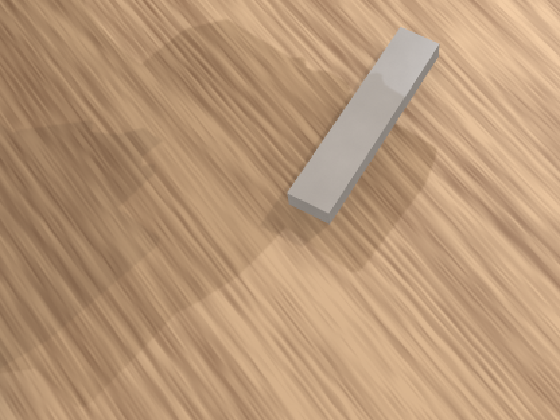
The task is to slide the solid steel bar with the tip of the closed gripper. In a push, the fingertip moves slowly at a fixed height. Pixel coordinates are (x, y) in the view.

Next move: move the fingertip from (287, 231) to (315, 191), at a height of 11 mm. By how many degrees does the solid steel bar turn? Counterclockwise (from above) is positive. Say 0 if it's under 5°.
0
